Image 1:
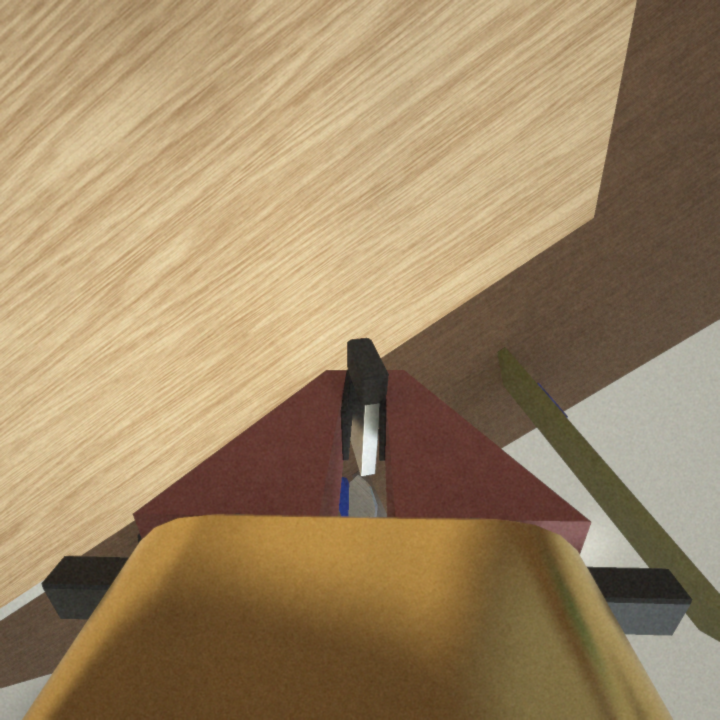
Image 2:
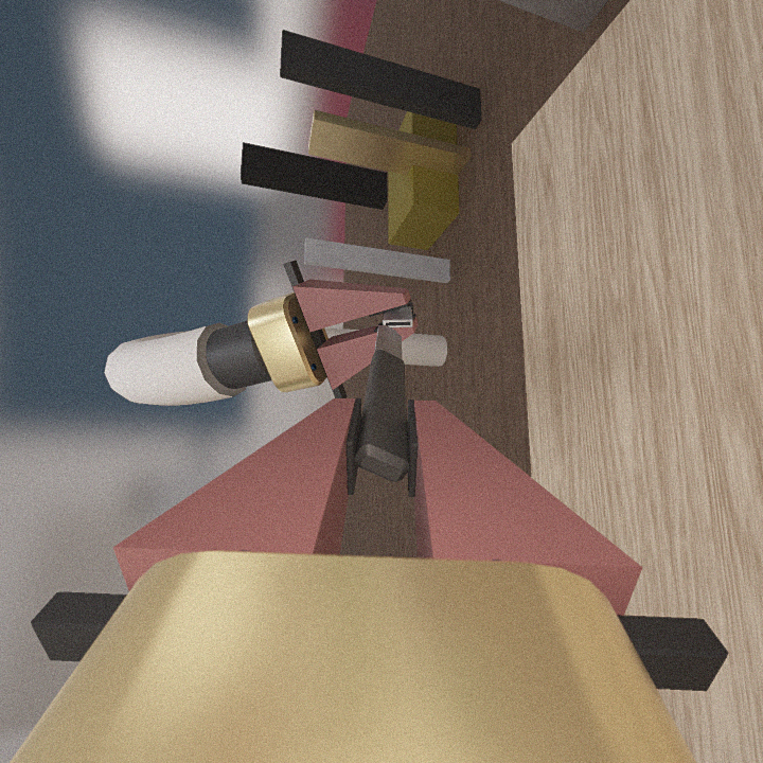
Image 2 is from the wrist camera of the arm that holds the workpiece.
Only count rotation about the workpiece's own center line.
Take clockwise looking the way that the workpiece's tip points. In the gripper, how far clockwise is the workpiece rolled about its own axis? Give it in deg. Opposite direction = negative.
+26
